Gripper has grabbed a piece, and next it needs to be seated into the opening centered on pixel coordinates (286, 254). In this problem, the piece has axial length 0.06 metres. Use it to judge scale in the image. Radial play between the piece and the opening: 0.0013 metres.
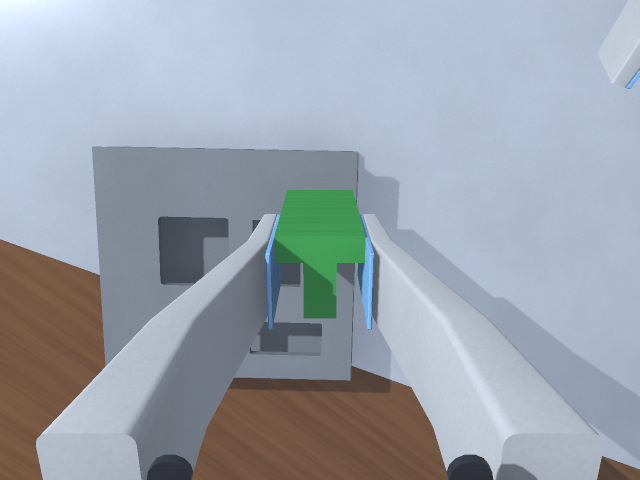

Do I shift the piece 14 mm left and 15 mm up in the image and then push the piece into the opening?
No. That move goes the wrong way. Tilt the piece's back end 7° up in the image, pivoting on its leading end. Shift the piece 14 mm left and 15 mm down in the image. Then push it straight in.

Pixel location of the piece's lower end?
(320, 221)

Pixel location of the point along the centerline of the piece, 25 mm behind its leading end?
(320, 240)

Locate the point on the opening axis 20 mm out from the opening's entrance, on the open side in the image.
(282, 265)

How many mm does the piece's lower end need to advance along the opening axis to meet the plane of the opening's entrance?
Hard to tell from nearly end-on: roughly 0 to 14 mm. A look from the side would settle it.

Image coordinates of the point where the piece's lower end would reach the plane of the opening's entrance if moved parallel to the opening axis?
(320, 219)

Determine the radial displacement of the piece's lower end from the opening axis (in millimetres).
21 mm
